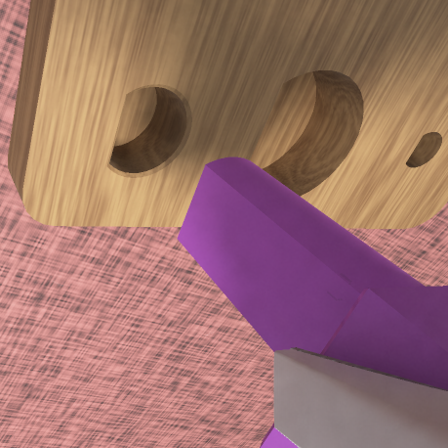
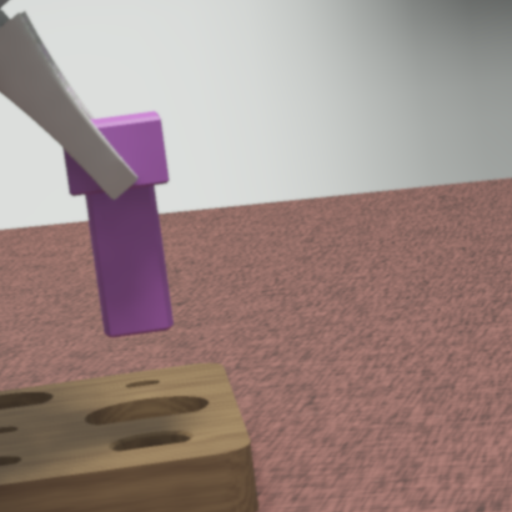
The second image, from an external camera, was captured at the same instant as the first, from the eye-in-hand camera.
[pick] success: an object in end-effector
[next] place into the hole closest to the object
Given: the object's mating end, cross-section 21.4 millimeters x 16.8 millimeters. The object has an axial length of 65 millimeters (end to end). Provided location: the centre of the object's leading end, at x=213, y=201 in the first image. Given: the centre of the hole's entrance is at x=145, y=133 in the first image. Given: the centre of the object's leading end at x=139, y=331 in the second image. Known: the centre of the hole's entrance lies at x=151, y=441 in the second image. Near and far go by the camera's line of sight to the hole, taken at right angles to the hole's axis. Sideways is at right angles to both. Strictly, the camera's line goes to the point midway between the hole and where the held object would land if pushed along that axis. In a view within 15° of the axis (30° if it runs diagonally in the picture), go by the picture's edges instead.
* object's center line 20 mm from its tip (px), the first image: x=274, y=257
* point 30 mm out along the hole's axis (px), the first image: x=204, y=187
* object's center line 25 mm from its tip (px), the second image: x=128, y=250
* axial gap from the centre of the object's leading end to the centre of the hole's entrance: 34.2 mm
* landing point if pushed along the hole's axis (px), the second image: x=154, y=440
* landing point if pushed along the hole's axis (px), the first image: x=144, y=137
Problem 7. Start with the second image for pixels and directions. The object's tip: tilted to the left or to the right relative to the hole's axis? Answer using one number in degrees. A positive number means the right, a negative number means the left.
0
